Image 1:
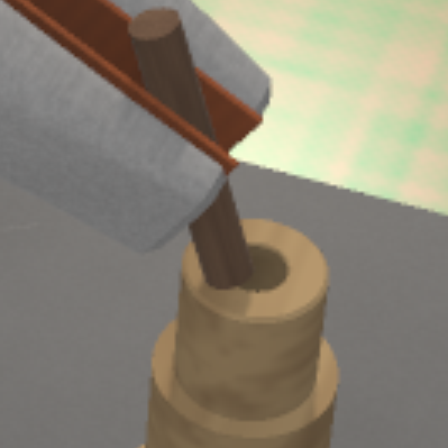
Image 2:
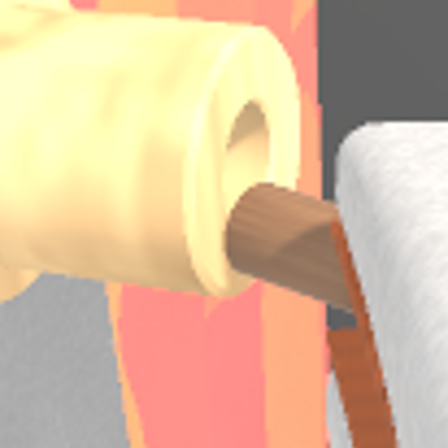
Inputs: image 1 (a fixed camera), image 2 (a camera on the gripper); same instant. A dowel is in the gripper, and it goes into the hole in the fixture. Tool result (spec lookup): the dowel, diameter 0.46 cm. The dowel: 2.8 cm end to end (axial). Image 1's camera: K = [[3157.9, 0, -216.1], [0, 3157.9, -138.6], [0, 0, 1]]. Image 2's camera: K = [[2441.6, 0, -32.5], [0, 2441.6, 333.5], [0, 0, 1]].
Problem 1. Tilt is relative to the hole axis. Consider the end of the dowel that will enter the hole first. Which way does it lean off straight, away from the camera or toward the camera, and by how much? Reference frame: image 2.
Away from the camera, 16°
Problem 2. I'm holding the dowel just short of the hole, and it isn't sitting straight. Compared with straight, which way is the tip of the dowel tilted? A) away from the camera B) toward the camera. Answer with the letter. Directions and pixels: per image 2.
A
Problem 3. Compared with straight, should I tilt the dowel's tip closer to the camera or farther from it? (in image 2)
Closer to the camera.
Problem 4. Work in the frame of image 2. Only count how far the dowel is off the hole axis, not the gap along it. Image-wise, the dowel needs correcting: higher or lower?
Higher
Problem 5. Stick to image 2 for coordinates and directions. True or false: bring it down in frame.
False
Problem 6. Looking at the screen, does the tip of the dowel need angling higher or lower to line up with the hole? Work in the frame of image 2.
Lower
